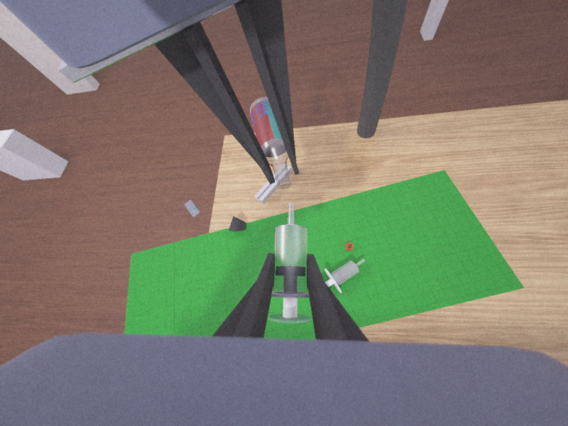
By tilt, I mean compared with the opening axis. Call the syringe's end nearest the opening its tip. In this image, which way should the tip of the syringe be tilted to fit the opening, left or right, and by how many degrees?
Left, 15 degrees
